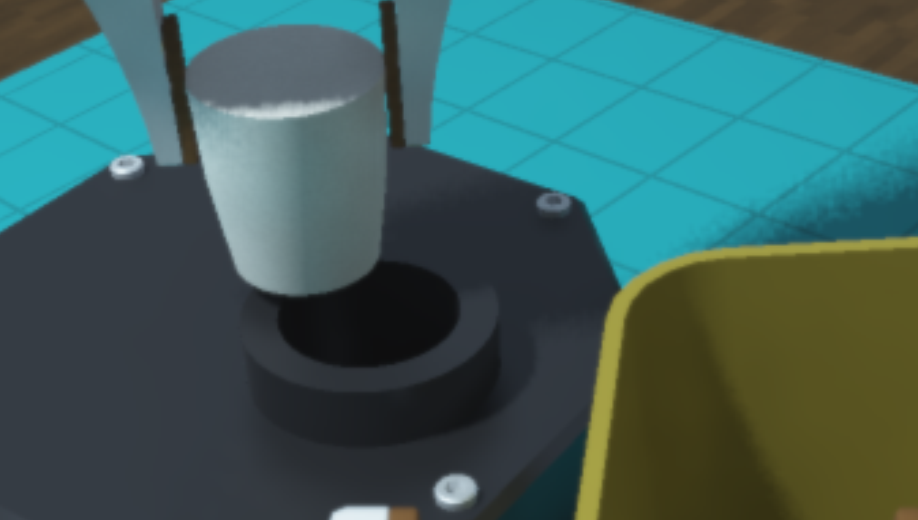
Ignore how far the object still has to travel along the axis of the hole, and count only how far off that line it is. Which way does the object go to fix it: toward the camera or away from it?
Toward the camera, 12.1 mm.
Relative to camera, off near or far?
Far
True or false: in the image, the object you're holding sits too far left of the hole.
True
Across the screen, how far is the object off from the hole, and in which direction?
8.9 mm to the left
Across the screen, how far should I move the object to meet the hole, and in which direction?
8.9 mm to the right
